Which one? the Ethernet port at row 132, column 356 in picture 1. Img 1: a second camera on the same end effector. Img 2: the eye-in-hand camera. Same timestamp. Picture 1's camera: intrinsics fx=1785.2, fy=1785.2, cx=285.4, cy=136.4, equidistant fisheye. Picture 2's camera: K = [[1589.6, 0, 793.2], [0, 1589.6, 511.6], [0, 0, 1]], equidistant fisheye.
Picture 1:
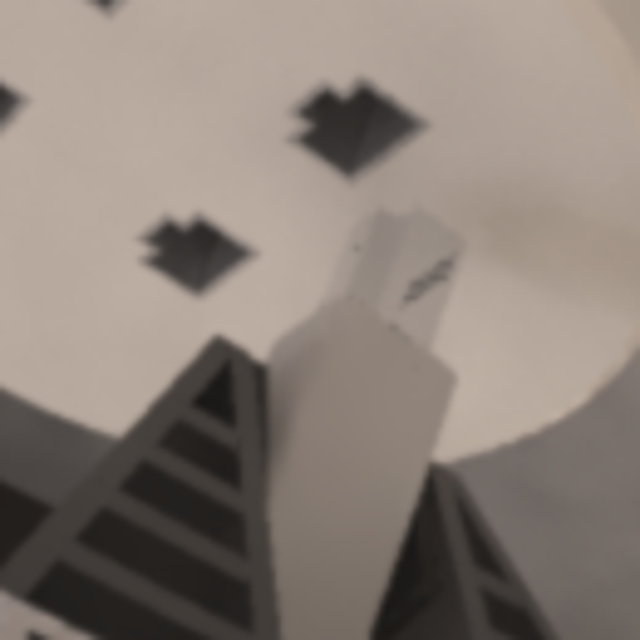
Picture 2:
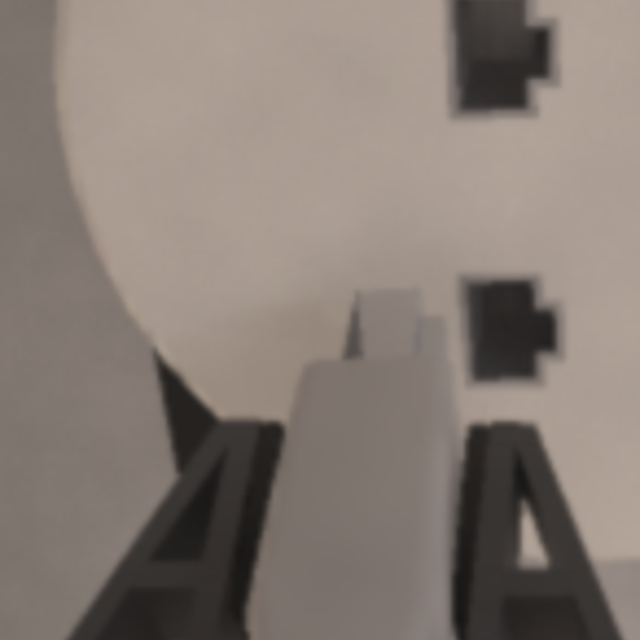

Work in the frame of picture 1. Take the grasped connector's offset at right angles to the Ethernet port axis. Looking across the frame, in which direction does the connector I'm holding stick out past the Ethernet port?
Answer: To the right.
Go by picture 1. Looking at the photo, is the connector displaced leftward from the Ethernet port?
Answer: No
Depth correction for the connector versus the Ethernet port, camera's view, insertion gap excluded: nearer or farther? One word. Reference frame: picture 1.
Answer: nearer
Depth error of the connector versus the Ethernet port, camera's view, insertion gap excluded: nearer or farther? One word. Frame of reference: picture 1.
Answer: farther
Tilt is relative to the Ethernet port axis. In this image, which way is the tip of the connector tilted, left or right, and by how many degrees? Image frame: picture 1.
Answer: Right, 3 degrees
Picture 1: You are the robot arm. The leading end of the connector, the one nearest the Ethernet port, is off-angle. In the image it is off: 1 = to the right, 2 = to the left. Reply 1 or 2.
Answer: 1
